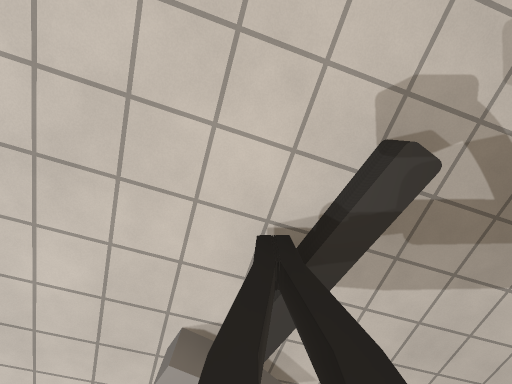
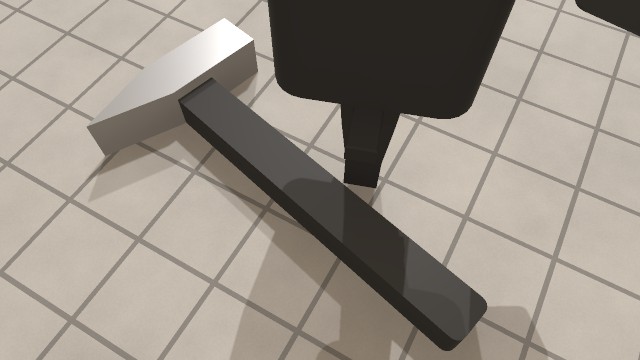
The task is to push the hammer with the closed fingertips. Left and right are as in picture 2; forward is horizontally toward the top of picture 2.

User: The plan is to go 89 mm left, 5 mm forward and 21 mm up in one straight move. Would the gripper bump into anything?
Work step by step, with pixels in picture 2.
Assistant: Path of the gripper's tip: (362, 170) to (165, 134)
Height above the table: 9 mm to 30 mm
After 7 mm, a finger hits the hammer at (328, 172).
Answer: Yes
